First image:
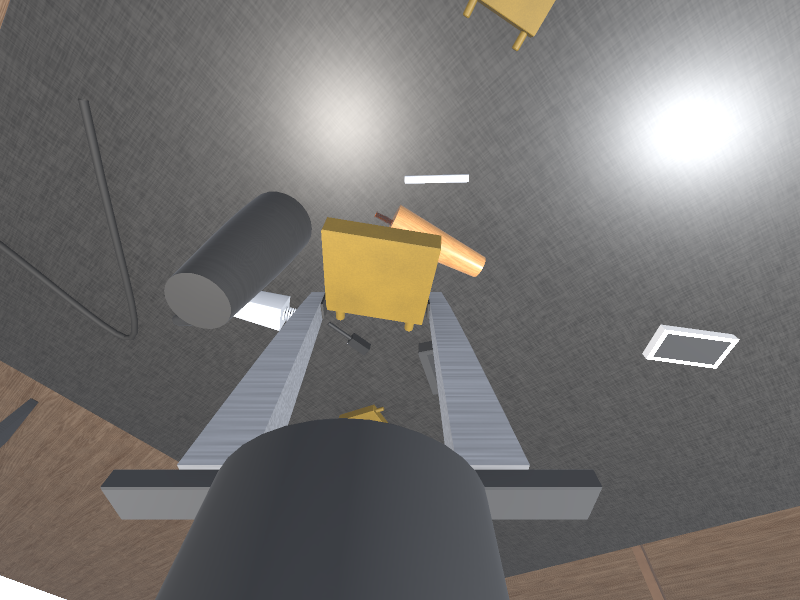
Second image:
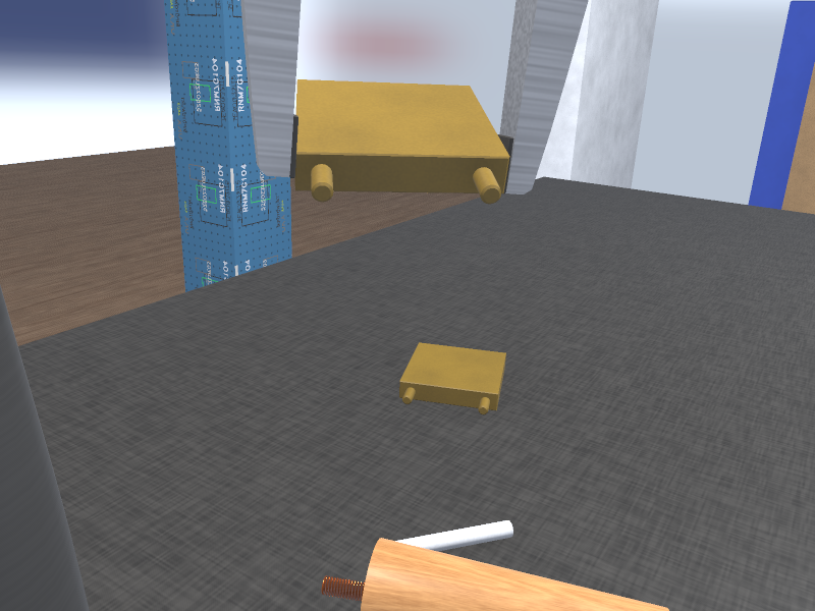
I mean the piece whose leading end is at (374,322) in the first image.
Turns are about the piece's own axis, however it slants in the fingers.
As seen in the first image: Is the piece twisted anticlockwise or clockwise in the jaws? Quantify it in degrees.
7° clockwise
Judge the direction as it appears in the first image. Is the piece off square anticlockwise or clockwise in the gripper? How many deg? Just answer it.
7° clockwise
